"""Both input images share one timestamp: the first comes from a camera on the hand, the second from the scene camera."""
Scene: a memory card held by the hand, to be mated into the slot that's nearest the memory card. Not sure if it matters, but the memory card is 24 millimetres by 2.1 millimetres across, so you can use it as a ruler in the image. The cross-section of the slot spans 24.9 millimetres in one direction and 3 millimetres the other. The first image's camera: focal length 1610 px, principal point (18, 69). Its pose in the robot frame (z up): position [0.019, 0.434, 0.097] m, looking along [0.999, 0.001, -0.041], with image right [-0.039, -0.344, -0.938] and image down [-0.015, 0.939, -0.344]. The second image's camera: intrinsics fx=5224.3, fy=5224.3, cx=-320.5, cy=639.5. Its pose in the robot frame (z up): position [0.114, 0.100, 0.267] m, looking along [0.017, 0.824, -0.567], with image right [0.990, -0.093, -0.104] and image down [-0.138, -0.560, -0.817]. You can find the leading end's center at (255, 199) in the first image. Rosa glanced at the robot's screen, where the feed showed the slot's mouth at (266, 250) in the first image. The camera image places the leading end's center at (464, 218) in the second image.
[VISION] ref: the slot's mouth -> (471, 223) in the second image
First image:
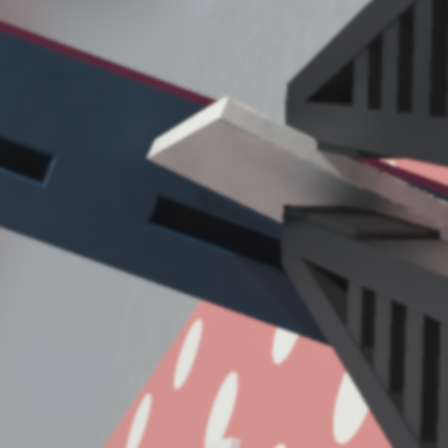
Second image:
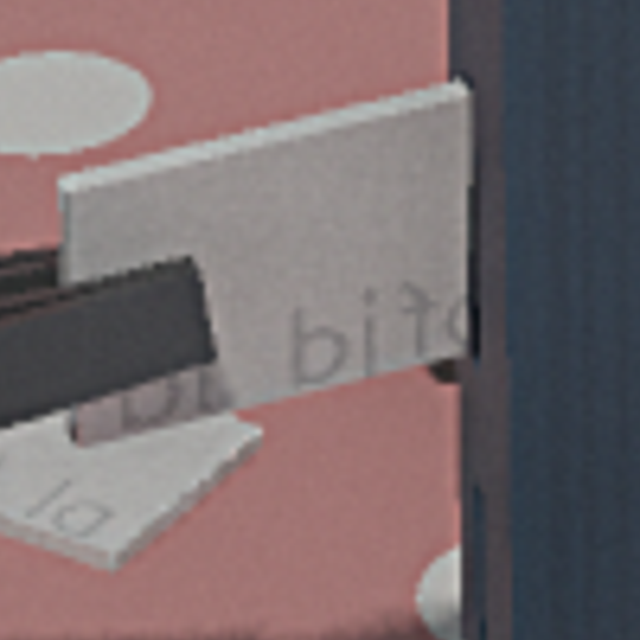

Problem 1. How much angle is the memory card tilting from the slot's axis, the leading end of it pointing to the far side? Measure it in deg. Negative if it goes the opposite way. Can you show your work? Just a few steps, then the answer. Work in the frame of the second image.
If it were straight, the memory card would be seen about 80° from end-on
It's seen about 71° from end-on
Its tail end leans 80 - 71 = 9° to the near side, so its leading end points to the far side
=> 9
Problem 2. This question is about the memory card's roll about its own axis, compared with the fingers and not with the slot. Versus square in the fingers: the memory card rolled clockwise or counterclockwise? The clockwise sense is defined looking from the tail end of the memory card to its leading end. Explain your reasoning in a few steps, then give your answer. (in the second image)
Across its leading end, its midline runs from (462, 345) to (467, 87)
Square in the fingers, that would run from (488, 370) to (441, 64)
So it's rolled about 25° clockwise
=> clockwise
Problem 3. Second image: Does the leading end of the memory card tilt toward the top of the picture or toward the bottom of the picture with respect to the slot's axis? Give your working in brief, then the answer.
Leading end at (464, 218)
20 mm back along its center line: (217, 279)
If it were straight, that would be at (204, 254)
The difference has a component of 26.2 px toward the bottom of the picture
At about 13.26 px/mm, that's 26.2 / 13.26 = 2.0 mm
Its tail end leans asin(2.0 / 20) = 6° that way, so its leading end points toward the top of the picture
=> up
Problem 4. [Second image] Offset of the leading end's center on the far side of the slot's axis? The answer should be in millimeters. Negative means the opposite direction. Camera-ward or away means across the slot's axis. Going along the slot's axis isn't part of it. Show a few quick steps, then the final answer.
The second image: leading end at (464, 218), slot at (471, 223)
The first image: leading end at (255, 199), slot at (266, 250)
Let g be the gap along the axis, d the offset away from the second image's camera, and s the offset downward in the second image
s ≈ -0.4 mm
In the second image it looks 0.5 mm out along the axis: 0.98 g + 0.18 d = 0.5
In the first image it looks -3.7 mm across the axis (down is positive): 0.71 d - 0.7 s = -3.7
Solving: g = 1.5 mm, d = -5.6 mm
=> -5.6
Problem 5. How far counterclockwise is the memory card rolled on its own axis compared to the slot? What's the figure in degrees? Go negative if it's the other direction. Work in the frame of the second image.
-5
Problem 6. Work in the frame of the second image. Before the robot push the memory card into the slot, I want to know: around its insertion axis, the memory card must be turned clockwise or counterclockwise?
Counterclockwise
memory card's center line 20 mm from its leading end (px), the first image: (309, 181)
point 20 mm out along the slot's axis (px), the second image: (214, 259)
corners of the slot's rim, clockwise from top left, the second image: (464, 72), (473, 90), (478, 370), (470, 350)
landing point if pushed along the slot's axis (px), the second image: (484, 216)
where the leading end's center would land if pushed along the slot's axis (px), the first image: (252, 197)
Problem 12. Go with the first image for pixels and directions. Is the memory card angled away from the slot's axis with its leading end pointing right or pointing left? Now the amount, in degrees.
4° left
